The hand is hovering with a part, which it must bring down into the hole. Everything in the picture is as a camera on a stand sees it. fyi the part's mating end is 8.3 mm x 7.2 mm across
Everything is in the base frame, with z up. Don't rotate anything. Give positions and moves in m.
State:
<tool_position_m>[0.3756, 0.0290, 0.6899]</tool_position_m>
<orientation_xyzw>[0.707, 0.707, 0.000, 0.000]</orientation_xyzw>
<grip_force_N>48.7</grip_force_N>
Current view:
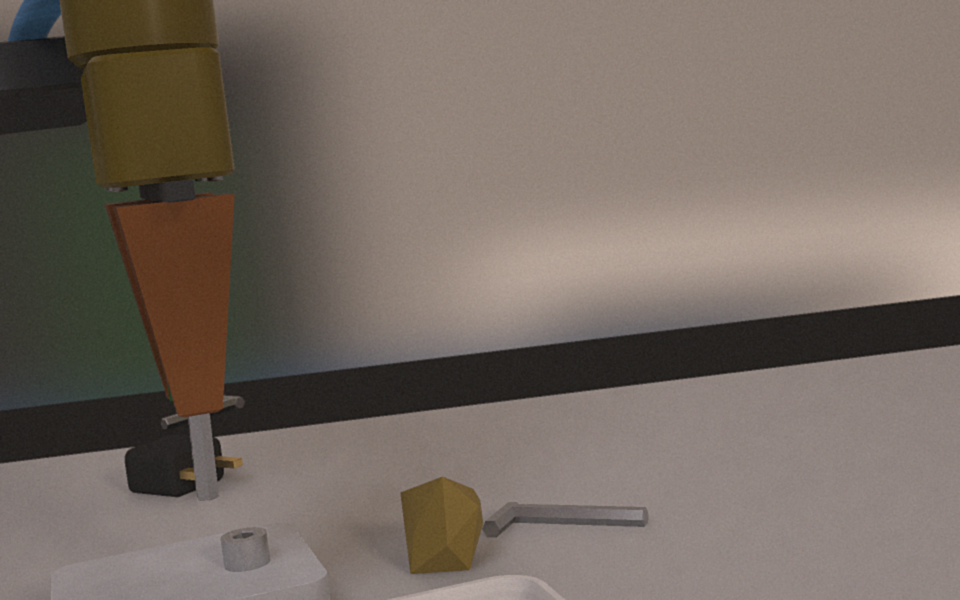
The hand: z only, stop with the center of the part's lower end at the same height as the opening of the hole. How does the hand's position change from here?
[0.0000, 0.0000, -0.0162]
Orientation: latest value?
[0.707, 0.707, 0.000, 0.000]
